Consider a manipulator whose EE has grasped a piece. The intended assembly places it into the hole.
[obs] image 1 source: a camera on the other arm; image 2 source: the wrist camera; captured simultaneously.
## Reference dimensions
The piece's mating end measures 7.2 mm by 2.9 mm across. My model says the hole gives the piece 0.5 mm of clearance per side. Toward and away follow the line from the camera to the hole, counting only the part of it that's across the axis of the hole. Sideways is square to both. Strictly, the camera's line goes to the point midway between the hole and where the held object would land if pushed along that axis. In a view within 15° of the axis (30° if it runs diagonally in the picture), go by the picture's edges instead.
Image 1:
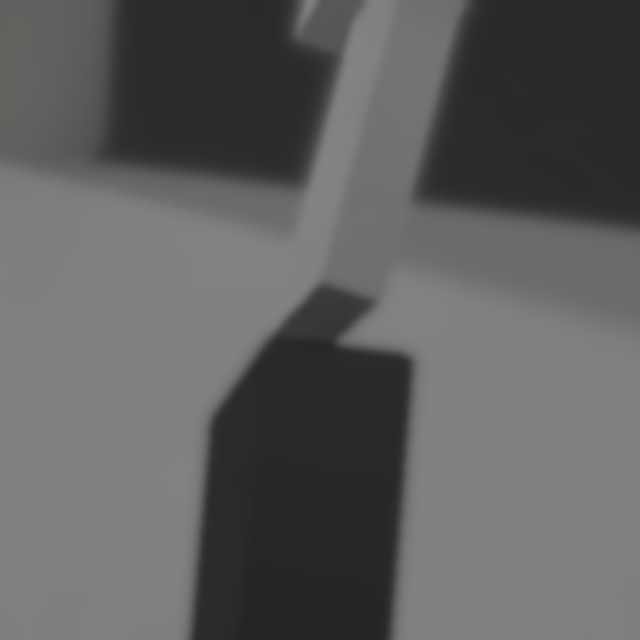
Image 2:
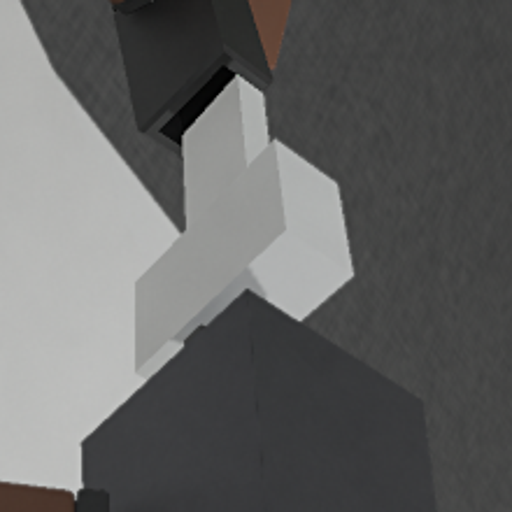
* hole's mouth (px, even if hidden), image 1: [305, 382]
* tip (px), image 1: [321, 320]
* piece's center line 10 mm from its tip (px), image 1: [377, 114]
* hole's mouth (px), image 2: [205, 109]
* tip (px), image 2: [221, 113]
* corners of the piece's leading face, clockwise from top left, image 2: [237, 72], [262, 91], [207, 151], [182, 134]
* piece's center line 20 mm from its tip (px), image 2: [233, 258]
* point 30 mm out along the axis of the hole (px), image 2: [271, 364]
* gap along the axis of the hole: 2 mm
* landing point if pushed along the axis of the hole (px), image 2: [217, 96]
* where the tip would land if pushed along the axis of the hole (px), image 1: [317, 370]
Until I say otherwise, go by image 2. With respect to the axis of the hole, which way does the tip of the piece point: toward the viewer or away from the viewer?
away
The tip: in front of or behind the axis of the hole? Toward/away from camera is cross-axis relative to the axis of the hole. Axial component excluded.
in front
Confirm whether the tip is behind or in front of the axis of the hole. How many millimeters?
1 mm in front
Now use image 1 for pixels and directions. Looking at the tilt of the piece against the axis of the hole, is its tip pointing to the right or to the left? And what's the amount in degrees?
9.6° left
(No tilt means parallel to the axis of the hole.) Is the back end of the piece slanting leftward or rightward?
It slants rightward.
